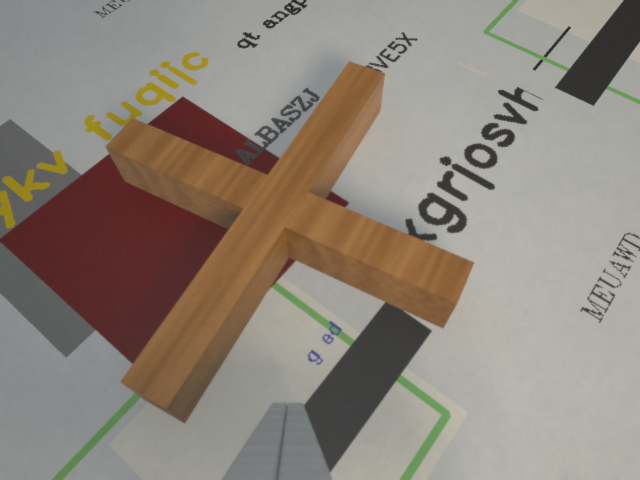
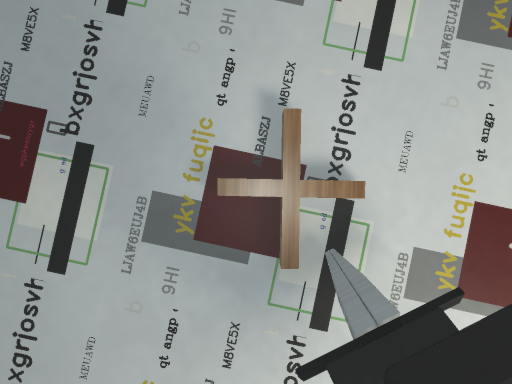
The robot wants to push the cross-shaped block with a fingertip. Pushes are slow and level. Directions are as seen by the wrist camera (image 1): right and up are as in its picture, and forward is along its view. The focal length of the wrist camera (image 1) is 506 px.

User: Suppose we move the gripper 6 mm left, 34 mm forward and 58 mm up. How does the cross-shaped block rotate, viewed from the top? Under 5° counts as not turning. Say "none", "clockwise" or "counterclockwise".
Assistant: none
